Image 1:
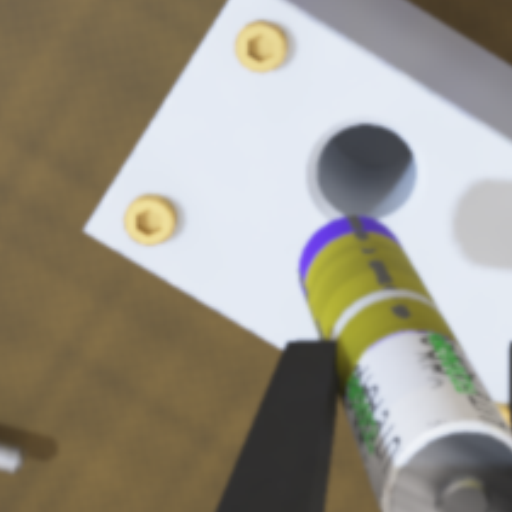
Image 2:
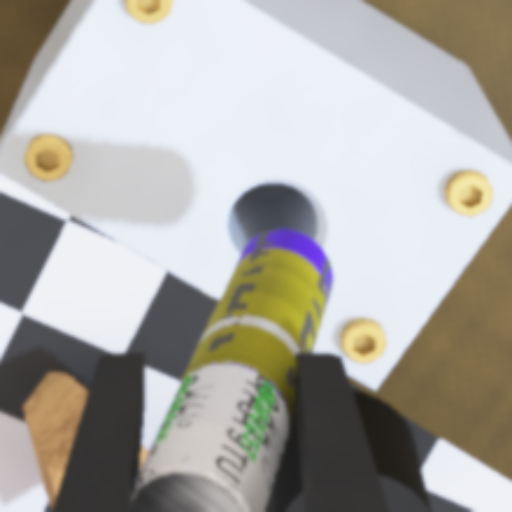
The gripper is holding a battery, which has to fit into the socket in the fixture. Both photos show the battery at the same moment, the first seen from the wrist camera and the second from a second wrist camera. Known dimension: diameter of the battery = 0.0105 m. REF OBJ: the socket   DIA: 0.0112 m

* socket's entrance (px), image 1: [366, 175]
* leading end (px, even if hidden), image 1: [351, 266]
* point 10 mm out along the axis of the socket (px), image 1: [362, 204]
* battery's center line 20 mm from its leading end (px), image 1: [391, 350]
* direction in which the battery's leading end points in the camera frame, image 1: [-0.22, -0.14, 0.96]
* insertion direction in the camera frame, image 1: [-0.01, -0.14, 0.99]
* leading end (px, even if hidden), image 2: [286, 272]
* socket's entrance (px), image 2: [273, 228]
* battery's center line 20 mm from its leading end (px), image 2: [249, 368]
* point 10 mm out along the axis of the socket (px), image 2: [276, 265]
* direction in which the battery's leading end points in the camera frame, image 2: [0.22, -0.22, 0.95]
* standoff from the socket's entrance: 18.5 mm
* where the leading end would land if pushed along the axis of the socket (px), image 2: [278, 203]
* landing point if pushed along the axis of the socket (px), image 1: [360, 204]
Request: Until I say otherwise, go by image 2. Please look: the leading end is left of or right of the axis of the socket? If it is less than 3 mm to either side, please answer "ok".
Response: ok
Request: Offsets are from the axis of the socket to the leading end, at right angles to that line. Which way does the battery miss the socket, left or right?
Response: right
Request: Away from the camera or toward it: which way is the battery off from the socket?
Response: toward
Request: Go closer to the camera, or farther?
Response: Farther.
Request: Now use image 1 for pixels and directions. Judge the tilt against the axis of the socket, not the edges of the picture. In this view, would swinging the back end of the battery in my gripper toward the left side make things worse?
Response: No
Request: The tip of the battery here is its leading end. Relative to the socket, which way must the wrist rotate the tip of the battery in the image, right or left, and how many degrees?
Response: Right, 12 degrees
